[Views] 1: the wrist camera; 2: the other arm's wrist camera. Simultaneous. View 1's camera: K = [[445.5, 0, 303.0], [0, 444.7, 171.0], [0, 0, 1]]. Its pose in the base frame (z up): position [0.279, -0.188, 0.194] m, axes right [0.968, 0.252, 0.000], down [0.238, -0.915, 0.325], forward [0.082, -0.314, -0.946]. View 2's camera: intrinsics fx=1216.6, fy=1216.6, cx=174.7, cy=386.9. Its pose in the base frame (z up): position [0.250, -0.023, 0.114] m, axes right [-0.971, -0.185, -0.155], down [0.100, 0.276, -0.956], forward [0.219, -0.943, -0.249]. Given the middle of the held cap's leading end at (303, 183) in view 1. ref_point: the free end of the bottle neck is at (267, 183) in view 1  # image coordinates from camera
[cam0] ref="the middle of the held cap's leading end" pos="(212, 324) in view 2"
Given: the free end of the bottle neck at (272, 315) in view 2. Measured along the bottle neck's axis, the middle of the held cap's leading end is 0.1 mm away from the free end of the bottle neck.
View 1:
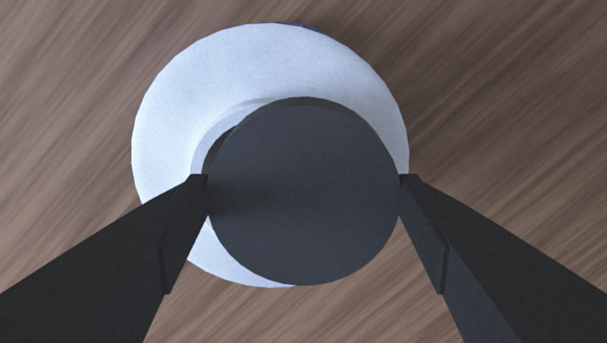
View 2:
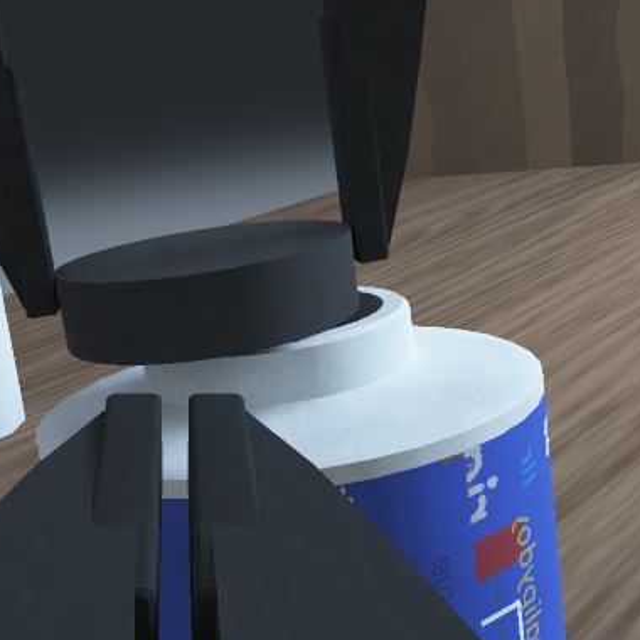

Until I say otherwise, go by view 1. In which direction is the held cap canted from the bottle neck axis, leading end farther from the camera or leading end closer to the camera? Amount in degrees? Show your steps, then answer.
If it were straight, the held cap would be seen about 21° from end-on
It's seen about 21° from end-on
Its back end leans 21 - 21 = 0°
So: 0°
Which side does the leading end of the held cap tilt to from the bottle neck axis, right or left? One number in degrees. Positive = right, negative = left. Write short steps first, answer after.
Leading end at (303, 183)
10 mm back along its center line: (303, 196)
If it were straight, that would be at (303, 196)
The difference has a component of 0.0 px left
At about 3.57 px/mm, that's 0.0 / 3.57 = 0.0 mm
Its back end leans asin(0.0 / 10) = 0° that way
So: 0
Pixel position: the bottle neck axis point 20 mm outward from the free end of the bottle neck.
(261, 210)
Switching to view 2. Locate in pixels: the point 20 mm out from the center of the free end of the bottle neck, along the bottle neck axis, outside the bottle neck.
(256, 205)
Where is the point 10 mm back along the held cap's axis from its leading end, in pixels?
(204, 270)
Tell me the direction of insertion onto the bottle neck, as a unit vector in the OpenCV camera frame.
[0.15, 0.96, 0.25]
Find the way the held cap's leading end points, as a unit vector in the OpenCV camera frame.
[0.15, 0.96, 0.25]
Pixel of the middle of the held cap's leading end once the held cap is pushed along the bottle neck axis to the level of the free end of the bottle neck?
(212, 325)
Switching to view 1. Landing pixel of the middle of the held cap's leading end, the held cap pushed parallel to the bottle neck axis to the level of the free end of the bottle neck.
(303, 183)
